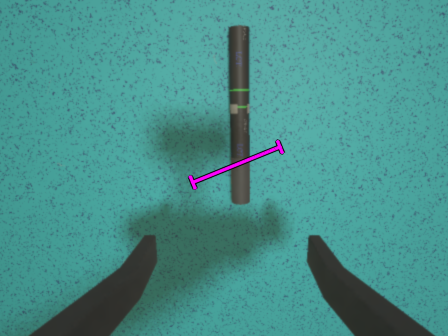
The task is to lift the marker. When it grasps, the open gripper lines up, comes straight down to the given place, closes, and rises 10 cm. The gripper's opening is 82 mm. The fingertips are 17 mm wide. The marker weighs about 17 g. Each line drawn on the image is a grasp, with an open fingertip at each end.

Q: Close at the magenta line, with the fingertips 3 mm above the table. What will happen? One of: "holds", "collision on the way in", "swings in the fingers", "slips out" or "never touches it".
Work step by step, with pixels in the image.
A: Open fingertips: (192, 182) and (279, 146)
Way in: clear.
The fingers overlap it by 13 mm from their tips.
Width at the pads: 23 mm
Once gripped, the pads press on it head-on.
Weight: about 17 g
Center of mass: (239, 121), 34 mm horizontally from the middle of where it's gripped
The pads can hold that.
Answer: holds
